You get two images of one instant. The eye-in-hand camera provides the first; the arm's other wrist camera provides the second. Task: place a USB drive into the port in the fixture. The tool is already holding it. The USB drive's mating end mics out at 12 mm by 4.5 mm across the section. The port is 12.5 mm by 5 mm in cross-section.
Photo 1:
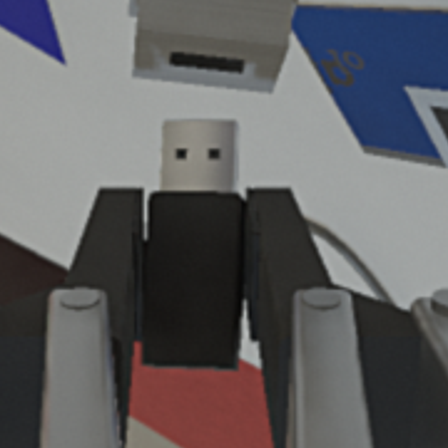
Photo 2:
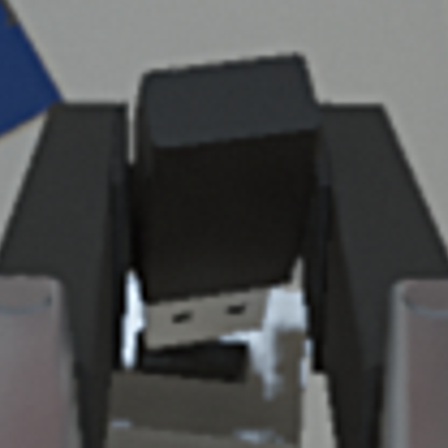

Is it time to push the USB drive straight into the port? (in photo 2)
Not yet. Tilt the USB drive's back end 4° right and 7° to the near side, pivoting on its tip. Roll it 15° clockwise, as seen from its back end. Then push it straight in.

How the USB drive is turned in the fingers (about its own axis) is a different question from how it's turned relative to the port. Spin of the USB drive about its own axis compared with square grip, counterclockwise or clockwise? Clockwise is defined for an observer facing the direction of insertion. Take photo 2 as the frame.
Counterclockwise
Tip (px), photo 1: (201, 123)
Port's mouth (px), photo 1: (207, 62)
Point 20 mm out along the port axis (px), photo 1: (197, 174)
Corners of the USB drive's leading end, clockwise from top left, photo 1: (162, 120), (236, 119), (240, 127), (167, 128)
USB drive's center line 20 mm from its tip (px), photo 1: (195, 246)
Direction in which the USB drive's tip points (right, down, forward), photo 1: [0.05, -0.98, 0.20]
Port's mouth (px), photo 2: (190, 356)
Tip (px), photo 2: (201, 320)
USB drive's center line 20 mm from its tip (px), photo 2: (215, 218)
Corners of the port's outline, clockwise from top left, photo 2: (134, 327), (250, 340), (247, 385), (129, 372)
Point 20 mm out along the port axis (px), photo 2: (210, 291)
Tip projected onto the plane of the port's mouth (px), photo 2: (191, 354)
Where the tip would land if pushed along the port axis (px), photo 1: (207, 63)
